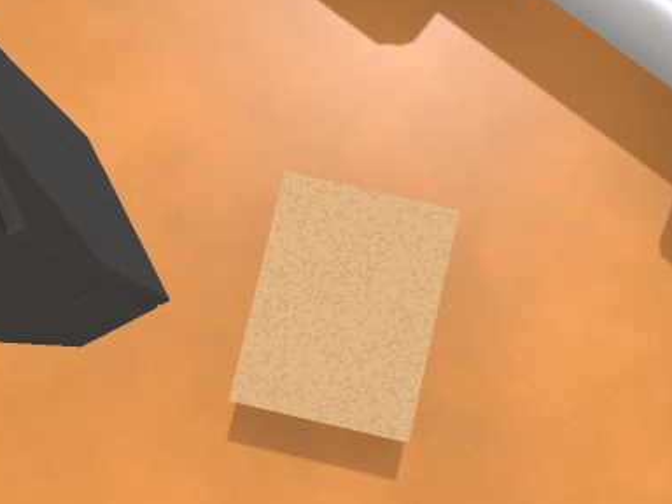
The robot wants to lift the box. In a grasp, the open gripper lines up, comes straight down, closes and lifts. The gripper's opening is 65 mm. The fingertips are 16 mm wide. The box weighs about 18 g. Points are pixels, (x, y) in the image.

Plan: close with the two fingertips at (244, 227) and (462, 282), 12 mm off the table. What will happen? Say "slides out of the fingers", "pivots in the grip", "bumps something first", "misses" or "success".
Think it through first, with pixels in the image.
Way in: clear.
The fingers overlap it by 10 mm from their tips.
Width at the pads: 49 mm
Once gripped, the pads press on it head-on.
Weight: about 18 g
Center of mass: (345, 307), 15 mm horizontally from the middle of where it's gripped
The pads can hold that.
Answer: success
